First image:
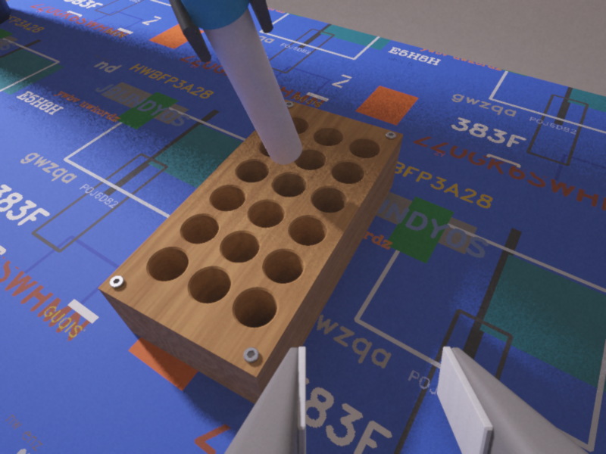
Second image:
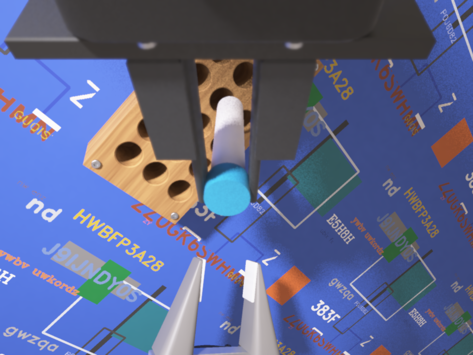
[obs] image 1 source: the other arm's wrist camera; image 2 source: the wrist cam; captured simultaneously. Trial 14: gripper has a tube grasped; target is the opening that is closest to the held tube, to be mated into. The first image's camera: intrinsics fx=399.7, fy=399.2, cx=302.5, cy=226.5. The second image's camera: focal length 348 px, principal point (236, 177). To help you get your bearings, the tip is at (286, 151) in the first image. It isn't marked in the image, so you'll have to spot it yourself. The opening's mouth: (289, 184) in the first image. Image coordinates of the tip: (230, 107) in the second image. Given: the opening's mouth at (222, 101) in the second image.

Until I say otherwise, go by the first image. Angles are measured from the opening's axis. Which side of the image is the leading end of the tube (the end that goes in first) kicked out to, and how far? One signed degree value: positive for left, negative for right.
-13°

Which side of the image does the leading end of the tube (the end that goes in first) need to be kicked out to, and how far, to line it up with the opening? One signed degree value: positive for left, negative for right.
13°
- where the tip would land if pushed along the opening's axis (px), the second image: (221, 100)
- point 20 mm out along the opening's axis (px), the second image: (231, 108)

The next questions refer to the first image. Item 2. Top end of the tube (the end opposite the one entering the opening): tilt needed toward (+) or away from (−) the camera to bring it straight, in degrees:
-14°

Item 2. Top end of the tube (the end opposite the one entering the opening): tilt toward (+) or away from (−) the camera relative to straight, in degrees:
14°
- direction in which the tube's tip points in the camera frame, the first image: [0.23, 0.42, 0.88]
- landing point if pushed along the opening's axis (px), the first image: (288, 183)
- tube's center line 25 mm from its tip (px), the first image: (269, 115)
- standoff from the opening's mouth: 20.1 mm
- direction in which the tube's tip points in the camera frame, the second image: [0.00, -0.58, 0.81]

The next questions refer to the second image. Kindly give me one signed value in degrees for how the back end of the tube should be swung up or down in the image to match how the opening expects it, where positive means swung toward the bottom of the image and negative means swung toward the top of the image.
-10°

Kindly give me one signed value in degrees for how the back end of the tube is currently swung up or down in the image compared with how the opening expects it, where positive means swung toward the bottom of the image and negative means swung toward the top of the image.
+10°
